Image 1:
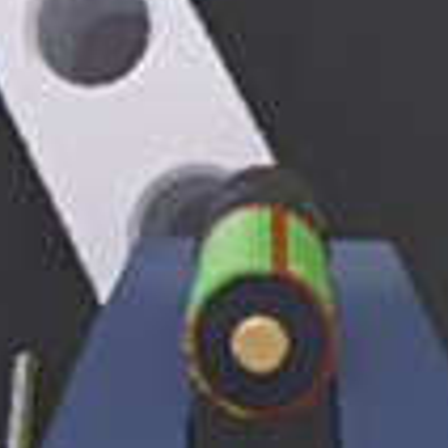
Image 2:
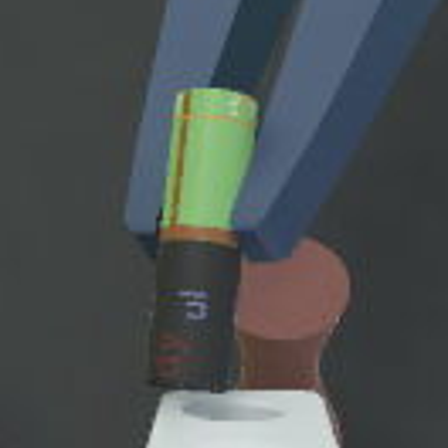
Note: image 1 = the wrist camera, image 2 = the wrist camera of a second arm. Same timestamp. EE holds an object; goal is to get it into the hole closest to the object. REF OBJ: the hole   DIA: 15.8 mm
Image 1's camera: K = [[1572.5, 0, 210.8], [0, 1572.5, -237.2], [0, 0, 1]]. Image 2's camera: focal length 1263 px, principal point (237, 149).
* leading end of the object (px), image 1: (265, 221)
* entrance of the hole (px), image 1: (198, 237)
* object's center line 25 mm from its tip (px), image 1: (263, 273)
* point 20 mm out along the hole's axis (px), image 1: (182, 227)
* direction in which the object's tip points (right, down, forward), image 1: [0.04, 0.06, 1.00]
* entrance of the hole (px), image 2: (237, 408)
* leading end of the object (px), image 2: (186, 388)
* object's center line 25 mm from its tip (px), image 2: (202, 239)
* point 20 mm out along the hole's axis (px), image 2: (237, 285)
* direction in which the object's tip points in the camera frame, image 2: [-0.10, 0.96, -0.25]
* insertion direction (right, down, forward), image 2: [0.00, 1.00, 0.02]
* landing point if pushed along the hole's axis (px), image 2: (186, 404)
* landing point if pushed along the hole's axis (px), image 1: (266, 222)
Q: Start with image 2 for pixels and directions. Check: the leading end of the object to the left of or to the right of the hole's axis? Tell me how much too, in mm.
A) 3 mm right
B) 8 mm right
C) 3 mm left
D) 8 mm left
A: D
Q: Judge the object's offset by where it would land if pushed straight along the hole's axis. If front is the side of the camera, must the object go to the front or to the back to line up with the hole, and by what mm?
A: To the front, 3 mm.
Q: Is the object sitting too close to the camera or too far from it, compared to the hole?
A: Too far
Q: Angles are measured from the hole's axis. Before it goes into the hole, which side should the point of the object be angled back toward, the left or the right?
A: It should be angled back toward the right.
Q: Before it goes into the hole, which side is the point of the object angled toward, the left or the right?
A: It's angled toward the left.
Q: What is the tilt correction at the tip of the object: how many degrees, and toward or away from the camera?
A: 15° away from the camera
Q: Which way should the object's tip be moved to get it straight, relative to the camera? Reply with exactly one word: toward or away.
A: away
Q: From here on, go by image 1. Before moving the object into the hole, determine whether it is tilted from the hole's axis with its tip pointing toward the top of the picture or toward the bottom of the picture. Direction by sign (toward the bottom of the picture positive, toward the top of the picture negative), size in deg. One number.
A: -16
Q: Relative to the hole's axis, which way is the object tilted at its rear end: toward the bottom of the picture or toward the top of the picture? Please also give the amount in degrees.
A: 16° down
